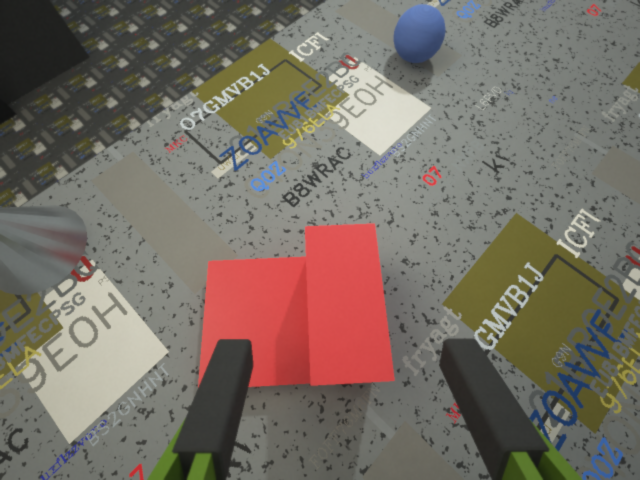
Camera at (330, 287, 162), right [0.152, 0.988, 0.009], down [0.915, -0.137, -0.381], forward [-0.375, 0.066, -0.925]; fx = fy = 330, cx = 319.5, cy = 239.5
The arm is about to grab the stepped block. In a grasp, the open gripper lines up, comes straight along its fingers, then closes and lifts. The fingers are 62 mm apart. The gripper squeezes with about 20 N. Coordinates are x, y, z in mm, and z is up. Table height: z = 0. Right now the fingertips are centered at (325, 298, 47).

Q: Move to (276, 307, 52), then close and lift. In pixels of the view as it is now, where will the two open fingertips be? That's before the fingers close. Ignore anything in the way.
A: (266, 211) and (432, 212)

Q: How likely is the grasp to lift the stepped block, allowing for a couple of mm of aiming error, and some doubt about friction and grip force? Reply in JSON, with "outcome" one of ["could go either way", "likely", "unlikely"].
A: {"outcome": "unlikely"}

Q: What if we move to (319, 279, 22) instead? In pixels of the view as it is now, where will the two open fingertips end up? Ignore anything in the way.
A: (215, 350) and (369, 349)
